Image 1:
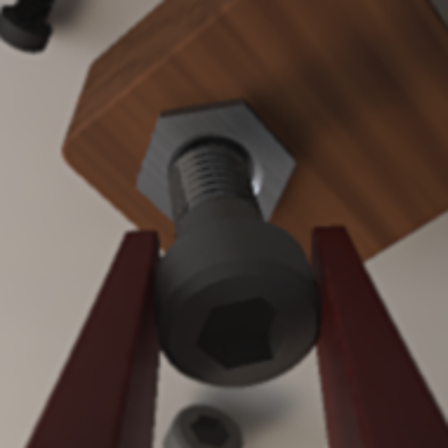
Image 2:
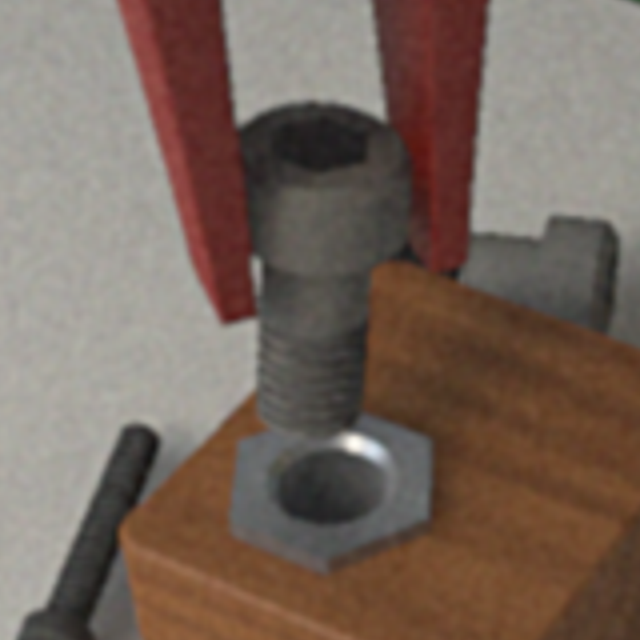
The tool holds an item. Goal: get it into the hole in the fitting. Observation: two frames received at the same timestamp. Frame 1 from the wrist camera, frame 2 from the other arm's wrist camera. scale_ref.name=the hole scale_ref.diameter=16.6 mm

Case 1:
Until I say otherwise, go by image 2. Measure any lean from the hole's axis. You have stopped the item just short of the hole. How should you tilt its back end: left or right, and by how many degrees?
Left, 7°

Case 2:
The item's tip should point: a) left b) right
b

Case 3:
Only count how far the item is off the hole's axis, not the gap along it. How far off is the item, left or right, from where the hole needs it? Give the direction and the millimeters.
2.0 mm left

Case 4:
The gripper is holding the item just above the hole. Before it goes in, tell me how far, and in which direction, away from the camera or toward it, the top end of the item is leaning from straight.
2 degrees, away from the camera

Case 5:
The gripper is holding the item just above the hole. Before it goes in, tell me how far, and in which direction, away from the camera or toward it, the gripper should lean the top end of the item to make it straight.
2 degrees, toward the camera

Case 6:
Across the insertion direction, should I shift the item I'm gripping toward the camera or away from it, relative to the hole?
I should shift it toward the camera.

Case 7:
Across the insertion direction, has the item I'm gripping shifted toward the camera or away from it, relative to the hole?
It has shifted away from the camera.

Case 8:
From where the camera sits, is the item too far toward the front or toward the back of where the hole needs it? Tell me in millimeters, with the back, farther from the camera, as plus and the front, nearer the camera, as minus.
+4.5 mm
